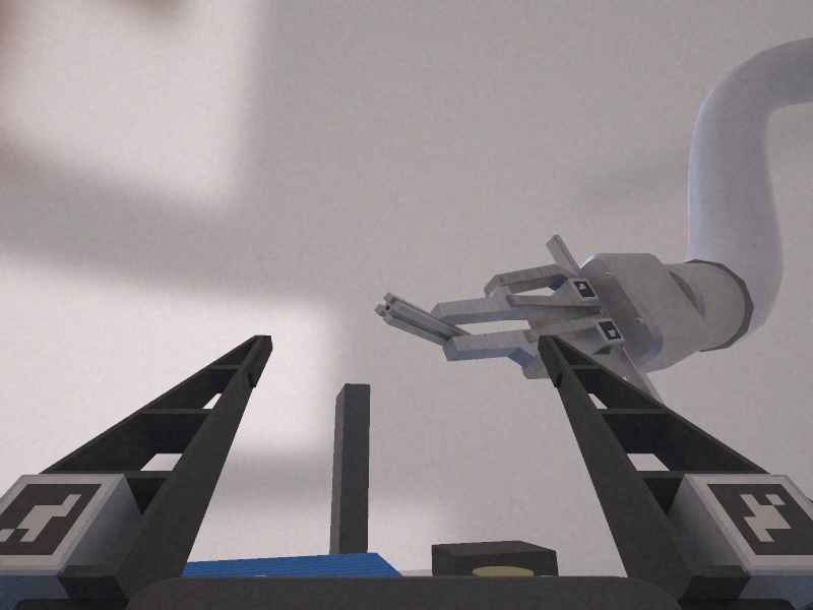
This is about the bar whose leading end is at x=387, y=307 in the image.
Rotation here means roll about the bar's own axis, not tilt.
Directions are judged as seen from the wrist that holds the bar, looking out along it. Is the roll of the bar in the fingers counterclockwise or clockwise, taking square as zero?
Clockwise
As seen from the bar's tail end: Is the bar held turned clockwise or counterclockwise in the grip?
Clockwise
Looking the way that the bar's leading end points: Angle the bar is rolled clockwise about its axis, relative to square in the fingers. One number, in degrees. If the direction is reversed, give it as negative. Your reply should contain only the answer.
+22
